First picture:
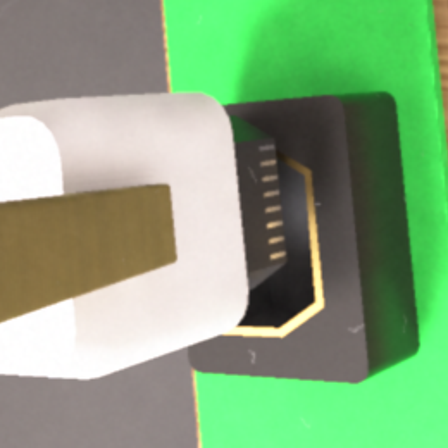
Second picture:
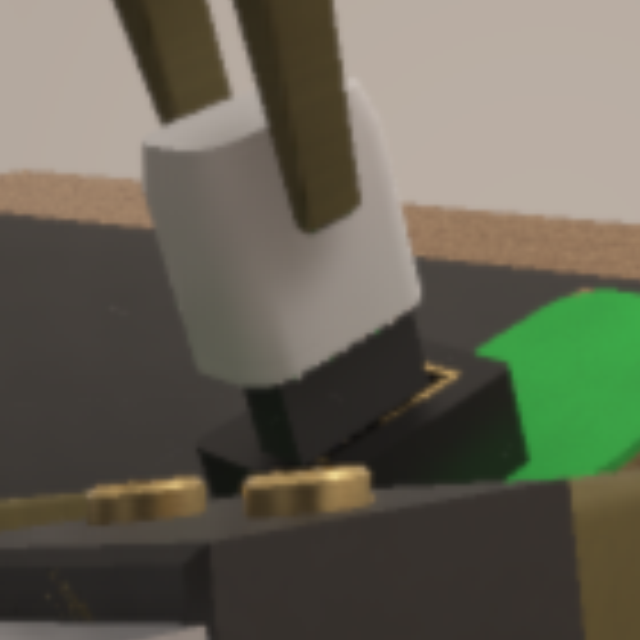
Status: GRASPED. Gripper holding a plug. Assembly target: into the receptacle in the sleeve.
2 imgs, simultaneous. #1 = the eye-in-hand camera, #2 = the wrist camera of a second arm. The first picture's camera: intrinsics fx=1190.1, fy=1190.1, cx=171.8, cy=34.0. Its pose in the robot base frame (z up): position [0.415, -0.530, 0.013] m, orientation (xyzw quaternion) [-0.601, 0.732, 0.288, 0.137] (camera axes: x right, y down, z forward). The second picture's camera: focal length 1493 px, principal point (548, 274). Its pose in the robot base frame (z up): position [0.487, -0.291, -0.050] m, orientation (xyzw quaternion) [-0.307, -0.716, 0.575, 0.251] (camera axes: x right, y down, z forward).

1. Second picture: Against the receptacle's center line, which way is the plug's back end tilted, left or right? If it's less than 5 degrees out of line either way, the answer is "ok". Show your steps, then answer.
Tip at (334, 414)
30 mm back along its center line: (278, 206)
If it were straight, that would be at (278, 206)
The difference has a component of 0.0 px left
At about 8.12 px/mm, that's 0.0 / 8.12 = 0.0 mm
Its back end leans asin(0.0 / 30) = 0° that way
Answer: ok
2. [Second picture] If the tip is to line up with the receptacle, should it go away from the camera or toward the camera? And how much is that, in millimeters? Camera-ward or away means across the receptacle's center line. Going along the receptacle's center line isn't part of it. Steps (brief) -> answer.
The second picture: tip at (334, 414), receptacle at (354, 403)
The first picture: tip at (236, 201), receptacle at (262, 239)
Let g be the gap along the axis, d the offset away from the second picture's camera, and s the offset to the right in the second picture
s ≈ -2.9 mm
In the second picture it looks -0.7 mm out along the axis: 0.9 g + 0.45 d = -0.7
In the first picture it looks 2.1 mm out along the axis: 0.55 g - 0.6 d + 0.59 s = 2.1
Solving: g = 1.6 mm, d = -4.8 mm
Answer: 4.8 mm away
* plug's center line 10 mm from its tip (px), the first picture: (192, 210)
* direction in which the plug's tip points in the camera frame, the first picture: [0.59, 0.01, 0.81]
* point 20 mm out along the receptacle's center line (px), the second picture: (319, 271)
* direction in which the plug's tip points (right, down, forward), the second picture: [0.18, 0.90, 0.40]
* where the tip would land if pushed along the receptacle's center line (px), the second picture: (337, 425)
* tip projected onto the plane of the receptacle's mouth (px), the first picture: (243, 200)
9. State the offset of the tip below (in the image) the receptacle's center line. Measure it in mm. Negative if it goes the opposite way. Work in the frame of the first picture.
-5.5
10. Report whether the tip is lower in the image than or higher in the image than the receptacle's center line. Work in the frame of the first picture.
higher
